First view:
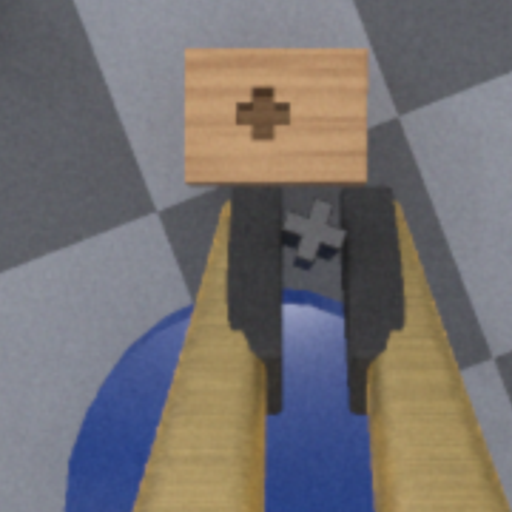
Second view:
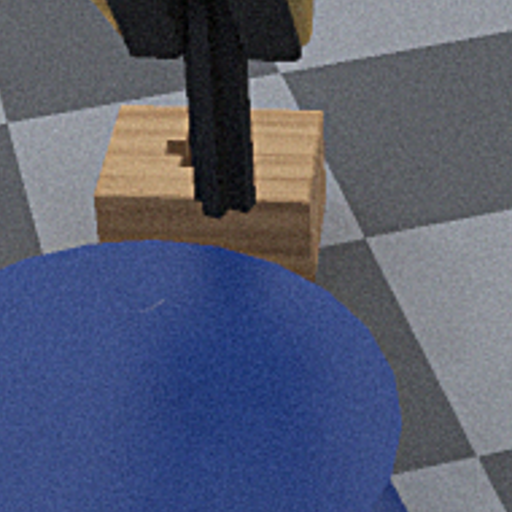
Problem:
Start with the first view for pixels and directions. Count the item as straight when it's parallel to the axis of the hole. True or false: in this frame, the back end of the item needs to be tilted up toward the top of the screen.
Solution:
False

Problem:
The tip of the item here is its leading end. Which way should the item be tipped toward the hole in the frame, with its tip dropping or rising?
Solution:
rising

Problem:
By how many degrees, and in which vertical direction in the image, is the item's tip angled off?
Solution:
2° down

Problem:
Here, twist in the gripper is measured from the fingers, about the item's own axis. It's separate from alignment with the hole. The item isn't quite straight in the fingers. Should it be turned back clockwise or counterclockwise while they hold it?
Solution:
It should be turned back counterclockwise, 19 degrees.

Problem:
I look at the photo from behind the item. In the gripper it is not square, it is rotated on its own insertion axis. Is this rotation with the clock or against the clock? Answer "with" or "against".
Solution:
with

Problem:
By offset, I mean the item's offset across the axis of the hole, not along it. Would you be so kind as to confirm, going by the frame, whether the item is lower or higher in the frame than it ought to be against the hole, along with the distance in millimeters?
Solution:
Lower, 19 mm

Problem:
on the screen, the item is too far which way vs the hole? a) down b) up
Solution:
a

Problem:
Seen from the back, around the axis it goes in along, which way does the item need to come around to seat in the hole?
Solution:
Counterclockwise

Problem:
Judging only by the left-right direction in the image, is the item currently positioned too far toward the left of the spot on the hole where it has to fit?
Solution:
No
